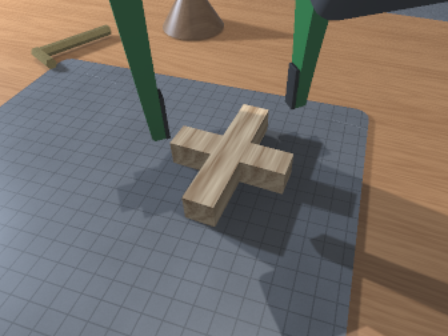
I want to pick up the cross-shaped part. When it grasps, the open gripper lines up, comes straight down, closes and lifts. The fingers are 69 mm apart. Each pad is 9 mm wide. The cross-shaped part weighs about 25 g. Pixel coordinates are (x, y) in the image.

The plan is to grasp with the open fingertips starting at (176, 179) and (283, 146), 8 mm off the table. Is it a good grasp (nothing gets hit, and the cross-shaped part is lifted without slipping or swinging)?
Yes.
